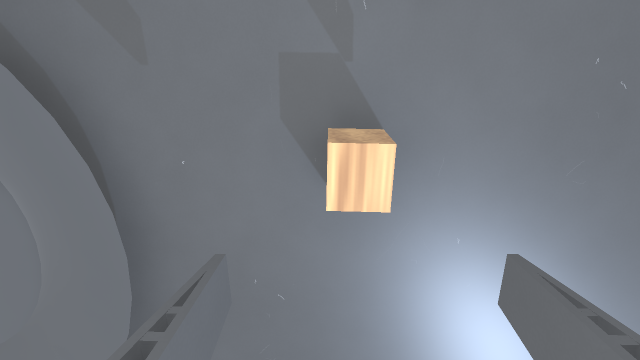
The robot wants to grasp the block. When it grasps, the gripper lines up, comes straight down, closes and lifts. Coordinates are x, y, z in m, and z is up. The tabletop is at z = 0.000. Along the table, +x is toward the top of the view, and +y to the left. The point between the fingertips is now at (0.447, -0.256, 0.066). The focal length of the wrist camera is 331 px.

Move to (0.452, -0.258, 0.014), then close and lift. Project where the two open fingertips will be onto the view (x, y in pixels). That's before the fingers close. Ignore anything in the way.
(266, 199) and (450, 198)

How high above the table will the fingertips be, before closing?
0.014 m

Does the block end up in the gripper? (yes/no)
yes

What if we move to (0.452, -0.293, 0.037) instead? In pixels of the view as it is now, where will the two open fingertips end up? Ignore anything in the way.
(348, 224) and (567, 223)

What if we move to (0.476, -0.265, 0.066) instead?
(251, 190) and (554, 189)

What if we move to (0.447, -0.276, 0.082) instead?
(290, 316) and (615, 318)

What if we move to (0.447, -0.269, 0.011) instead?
(292, 206) and (470, 205)
